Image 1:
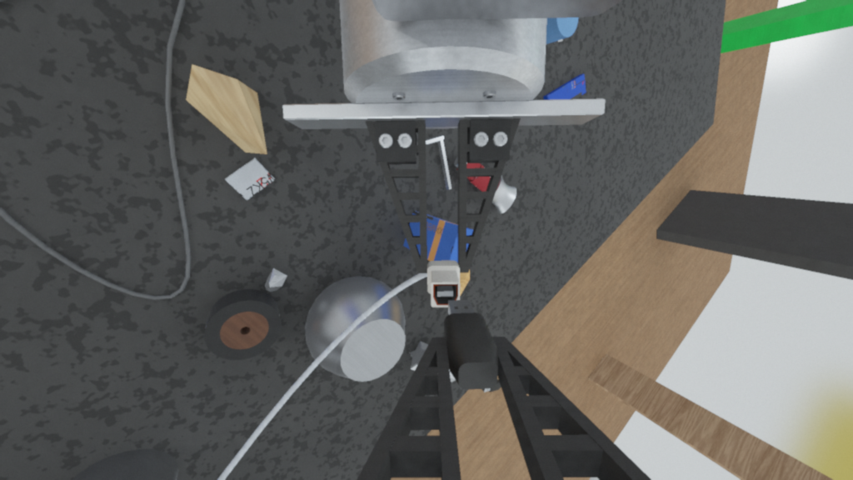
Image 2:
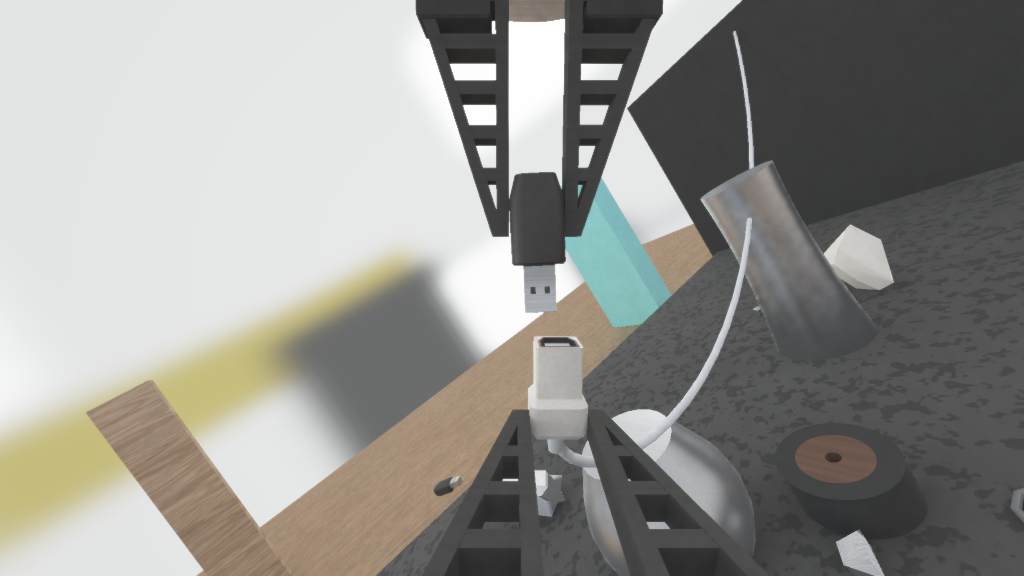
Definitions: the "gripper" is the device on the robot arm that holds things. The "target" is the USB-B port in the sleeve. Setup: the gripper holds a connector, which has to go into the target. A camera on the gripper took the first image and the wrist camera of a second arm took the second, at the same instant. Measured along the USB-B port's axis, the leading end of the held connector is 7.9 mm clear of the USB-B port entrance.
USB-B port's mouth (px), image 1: x=445, y=294
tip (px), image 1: x=458, y=308
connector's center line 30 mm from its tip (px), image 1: x=474, y=364
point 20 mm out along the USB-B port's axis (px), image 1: x=449, y=321
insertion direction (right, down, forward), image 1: [0.01, -0.26, 0.97]
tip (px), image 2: x=539, y=310
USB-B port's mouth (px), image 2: x=557, y=341
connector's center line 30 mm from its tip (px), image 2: x=535, y=193
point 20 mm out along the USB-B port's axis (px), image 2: x=558, y=264
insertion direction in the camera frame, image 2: [0.00, 0.99, 0.13]
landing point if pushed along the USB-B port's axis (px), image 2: x=539, y=339
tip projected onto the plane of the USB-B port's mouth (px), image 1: x=456, y=298

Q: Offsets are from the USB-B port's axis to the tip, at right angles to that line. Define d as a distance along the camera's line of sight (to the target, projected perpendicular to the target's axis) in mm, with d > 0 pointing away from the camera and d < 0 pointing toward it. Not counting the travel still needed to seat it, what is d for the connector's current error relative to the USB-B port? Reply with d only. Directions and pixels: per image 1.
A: 2.6

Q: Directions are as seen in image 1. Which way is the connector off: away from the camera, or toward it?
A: away

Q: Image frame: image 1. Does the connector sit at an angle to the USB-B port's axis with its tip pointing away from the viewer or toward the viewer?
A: toward

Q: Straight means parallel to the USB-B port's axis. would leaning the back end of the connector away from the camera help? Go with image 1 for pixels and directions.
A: no

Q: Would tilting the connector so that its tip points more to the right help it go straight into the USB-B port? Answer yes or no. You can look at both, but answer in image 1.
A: yes

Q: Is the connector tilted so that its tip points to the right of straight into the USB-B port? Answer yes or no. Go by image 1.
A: no
